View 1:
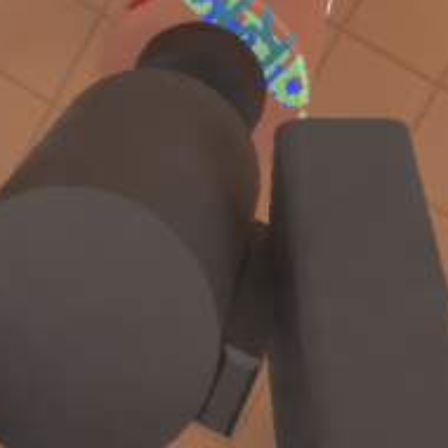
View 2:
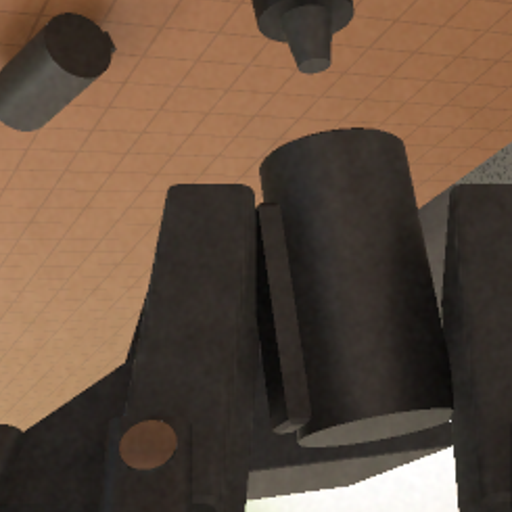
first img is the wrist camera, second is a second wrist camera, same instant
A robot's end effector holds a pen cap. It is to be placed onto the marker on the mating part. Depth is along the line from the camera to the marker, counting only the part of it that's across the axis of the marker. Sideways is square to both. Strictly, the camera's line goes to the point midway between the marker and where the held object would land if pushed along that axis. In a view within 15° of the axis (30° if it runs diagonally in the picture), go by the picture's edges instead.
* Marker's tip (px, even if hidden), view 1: (174, 133)
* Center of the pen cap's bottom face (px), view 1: (152, 174)
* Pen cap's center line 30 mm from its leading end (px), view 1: (75, 326)
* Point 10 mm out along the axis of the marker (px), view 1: (157, 167)
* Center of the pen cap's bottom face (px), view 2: (332, 158)
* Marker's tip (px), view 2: (314, 66)
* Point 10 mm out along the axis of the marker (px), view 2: (328, 142)
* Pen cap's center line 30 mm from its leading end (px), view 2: (378, 423)
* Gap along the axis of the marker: 12.0 mm
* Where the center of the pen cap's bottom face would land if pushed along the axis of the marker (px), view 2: (315, 66)
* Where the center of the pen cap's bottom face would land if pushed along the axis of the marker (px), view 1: (174, 133)
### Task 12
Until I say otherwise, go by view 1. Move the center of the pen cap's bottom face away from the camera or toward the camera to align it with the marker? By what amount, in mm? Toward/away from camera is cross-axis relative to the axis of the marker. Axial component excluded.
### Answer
0.0 mm
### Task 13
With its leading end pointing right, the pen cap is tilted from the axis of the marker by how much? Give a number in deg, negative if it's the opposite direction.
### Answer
-0.3
